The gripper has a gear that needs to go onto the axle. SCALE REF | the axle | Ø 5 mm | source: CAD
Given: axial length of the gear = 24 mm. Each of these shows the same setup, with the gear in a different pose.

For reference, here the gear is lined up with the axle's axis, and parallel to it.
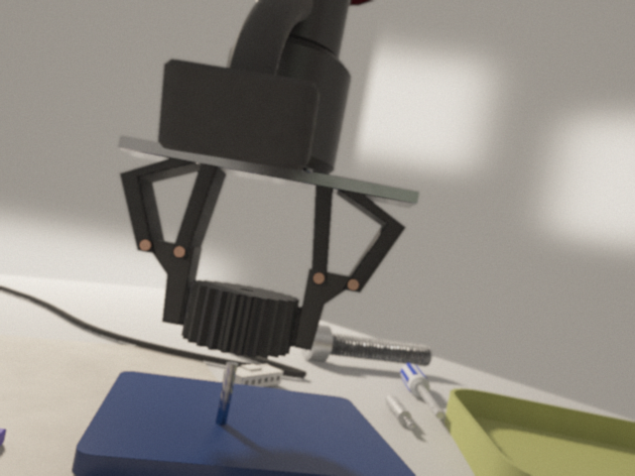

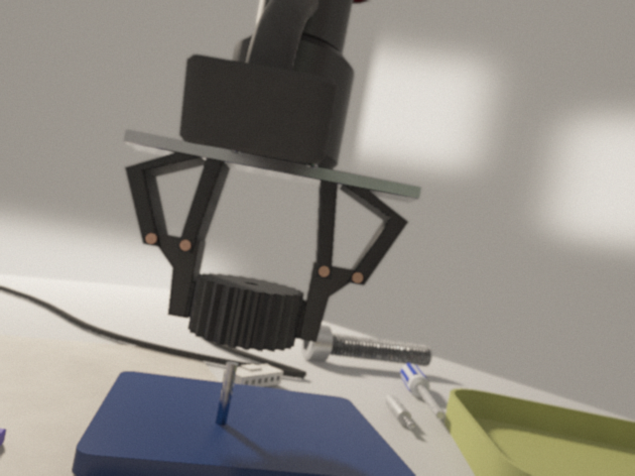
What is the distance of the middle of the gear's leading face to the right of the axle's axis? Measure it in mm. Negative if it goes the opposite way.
1.8

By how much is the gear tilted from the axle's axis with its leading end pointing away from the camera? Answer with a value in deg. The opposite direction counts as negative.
2

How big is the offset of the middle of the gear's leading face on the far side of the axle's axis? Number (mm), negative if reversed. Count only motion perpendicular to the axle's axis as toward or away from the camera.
3.0

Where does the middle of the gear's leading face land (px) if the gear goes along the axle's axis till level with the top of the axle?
(236, 362)

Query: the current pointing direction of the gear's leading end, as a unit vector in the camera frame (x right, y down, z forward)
[-0.19, 0.98, 0.01]

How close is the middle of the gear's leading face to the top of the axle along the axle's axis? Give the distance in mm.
12.0 mm

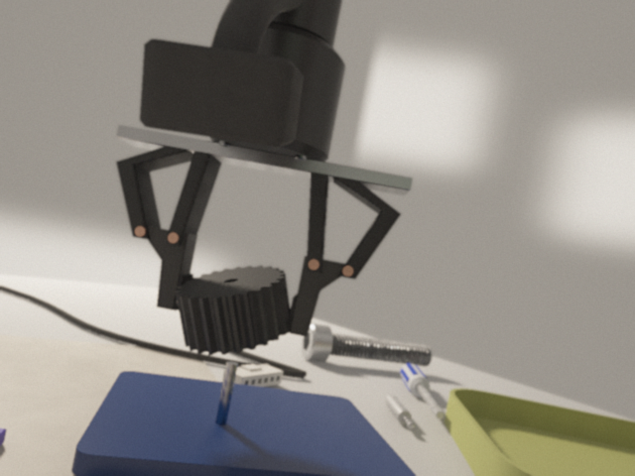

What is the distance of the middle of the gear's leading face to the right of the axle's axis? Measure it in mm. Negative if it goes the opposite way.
0.2

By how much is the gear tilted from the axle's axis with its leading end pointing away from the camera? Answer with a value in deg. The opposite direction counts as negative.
12

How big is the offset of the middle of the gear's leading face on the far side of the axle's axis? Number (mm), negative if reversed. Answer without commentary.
3.2

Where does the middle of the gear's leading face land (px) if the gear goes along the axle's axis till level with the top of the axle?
(233, 361)

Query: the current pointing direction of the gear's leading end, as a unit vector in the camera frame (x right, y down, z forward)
[0.12, 0.97, 0.20]

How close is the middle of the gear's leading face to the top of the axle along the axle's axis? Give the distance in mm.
13.7 mm
